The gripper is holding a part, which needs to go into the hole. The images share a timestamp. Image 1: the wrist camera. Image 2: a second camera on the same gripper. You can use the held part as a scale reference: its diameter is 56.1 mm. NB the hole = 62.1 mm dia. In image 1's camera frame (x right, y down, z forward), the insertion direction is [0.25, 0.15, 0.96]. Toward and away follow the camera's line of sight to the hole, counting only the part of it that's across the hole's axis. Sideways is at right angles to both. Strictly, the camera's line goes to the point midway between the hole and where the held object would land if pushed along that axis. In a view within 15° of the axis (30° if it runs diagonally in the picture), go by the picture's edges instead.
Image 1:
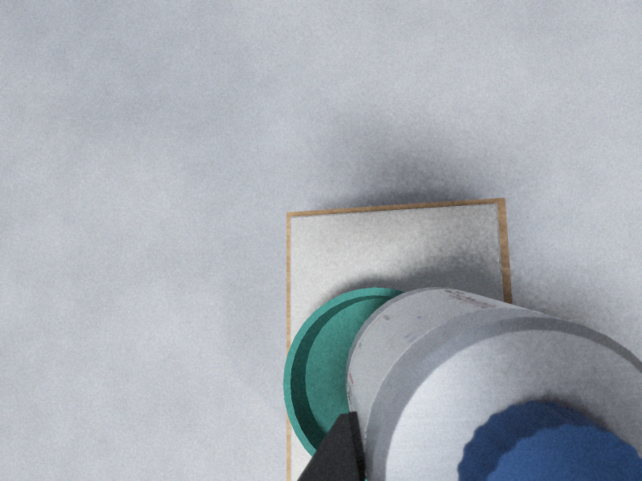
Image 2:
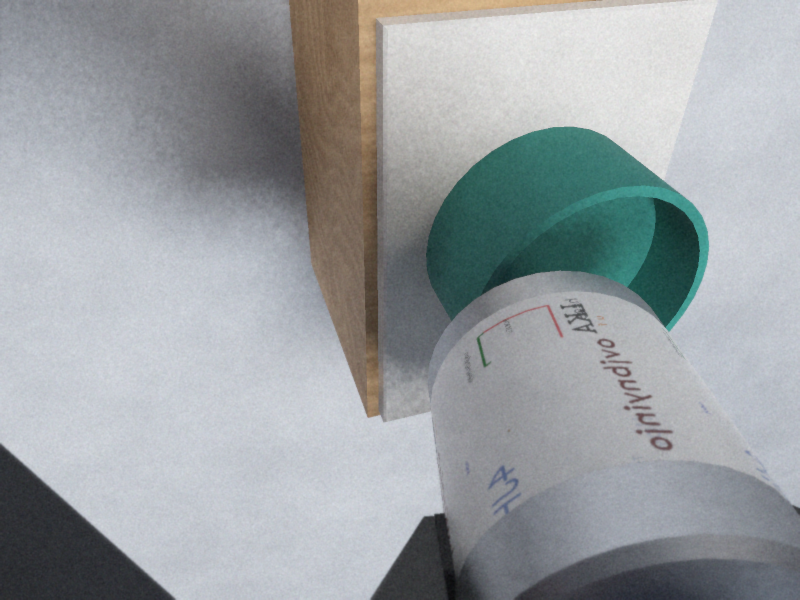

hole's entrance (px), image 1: (376, 385)
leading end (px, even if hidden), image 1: (435, 377)
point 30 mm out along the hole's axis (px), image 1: (361, 396)
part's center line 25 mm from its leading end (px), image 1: (457, 400)
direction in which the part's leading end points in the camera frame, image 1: [-0.02, 0.01, 1.00]
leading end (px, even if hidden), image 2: (544, 371)
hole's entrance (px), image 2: (592, 303)
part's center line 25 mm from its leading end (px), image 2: (572, 444)
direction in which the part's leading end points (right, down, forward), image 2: [-0.04, -0.51, 0.86]
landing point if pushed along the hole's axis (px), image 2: (517, 331)
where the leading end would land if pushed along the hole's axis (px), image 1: (437, 372)

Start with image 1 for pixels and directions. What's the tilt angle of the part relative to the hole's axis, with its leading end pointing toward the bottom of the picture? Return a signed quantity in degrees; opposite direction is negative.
-8

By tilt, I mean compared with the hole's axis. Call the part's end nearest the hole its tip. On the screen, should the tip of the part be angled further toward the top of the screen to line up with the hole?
No

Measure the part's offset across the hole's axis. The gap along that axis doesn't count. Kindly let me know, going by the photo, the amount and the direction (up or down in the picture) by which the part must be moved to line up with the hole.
Down, 5 mm

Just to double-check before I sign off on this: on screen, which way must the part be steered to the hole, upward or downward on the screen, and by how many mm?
Downward, 5 mm

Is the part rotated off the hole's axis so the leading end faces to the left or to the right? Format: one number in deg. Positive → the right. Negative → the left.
-16

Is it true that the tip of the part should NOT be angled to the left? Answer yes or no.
yes

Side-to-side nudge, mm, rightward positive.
-21 mm

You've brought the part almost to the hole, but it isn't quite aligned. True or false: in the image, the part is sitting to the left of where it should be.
False

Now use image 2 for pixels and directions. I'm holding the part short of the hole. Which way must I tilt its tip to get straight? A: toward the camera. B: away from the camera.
A

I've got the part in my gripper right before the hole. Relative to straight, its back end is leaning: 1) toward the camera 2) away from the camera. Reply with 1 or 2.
1
